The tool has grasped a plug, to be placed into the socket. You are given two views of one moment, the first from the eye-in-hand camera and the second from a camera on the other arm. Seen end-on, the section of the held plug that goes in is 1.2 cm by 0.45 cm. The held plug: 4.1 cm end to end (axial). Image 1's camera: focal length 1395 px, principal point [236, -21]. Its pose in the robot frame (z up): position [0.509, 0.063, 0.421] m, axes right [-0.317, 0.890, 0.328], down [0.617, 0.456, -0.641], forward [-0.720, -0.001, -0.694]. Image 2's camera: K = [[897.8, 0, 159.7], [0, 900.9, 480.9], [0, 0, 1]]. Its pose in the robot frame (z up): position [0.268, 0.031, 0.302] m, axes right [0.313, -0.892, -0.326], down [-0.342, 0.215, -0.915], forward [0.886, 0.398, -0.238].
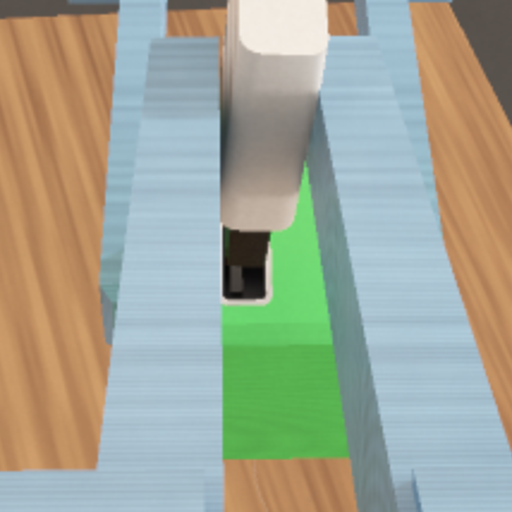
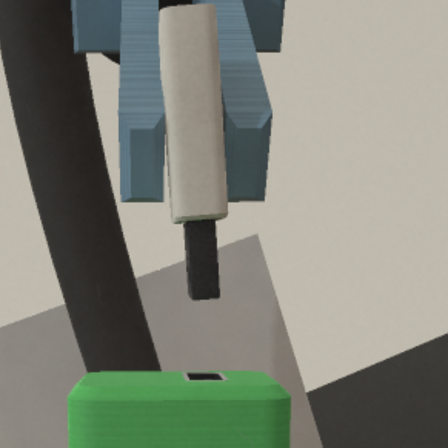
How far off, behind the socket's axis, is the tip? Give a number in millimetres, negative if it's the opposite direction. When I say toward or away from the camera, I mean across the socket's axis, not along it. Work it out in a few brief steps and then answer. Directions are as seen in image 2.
Image 2: tip at [203, 297], socket at [204, 376]
Image 1: tip at [244, 222], socket at [243, 252]
Let g be the gap along the axis, d the offset away from image 2's camera, and s the offset to the right in image 2
s ≈ -0.1 mm
In image 2 it looks 12.7 mm out along the axis: 1.0 g + 0.1 d = 12.7
In image 1 it looks 3.5 mm out along the axis: 0.49 g - 0.87 d + 0.03 s = 3.5
Solving: g = 12.4 mm, d = 3.0 mm
=> 3.0

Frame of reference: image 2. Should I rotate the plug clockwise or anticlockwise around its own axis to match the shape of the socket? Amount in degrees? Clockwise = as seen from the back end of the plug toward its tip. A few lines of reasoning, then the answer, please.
Across its tip, its midline runs from [190, 298] to [217, 296]
Matched to the socket, that would run from [190, 298] to [217, 296]
So it's rolled about 0°
=> 0°

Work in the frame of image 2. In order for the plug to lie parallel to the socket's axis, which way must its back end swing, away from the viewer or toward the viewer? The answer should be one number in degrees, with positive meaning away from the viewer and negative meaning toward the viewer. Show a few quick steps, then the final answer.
If it were straight, the plug would be seen about 89° from end-on
It's seen about 87° from end-on
Its back end leans 89 - 87 = 2° toward the viewer, so its tip points away from the viewer
=> 2

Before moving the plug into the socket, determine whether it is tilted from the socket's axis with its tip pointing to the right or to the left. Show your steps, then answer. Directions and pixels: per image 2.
Tip at [203, 297]
30 mm back along its center line: [190, 99]
If it were straight, that would be at [204, 100]
The difference has a component of 14.1 px to the left
At about 6.45 px/mm, that's 14.1 / 6.45 = 2.2 mm
Its back end leans asin(2.2 / 30) = 4° that way, so its tip points to the right
=> Right

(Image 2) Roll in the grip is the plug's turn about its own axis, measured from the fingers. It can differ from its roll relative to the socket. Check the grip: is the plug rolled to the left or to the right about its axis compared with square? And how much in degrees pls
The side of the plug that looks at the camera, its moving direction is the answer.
0°
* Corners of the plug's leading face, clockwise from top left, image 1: [224, 178], [262, 179], [265, 268], [225, 267]
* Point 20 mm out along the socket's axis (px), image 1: [245, 164]
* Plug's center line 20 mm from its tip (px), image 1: [260, 117]
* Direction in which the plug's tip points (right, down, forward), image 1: [-0.08, 0.68, 0.73]
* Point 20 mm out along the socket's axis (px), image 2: [204, 249]
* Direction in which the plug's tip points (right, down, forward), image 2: [0.08, 0.96, 0.25]
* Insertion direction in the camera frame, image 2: [0.00, 0.98, 0.21]
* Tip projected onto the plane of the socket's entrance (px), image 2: [203, 374]
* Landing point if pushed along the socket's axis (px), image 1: [243, 274]
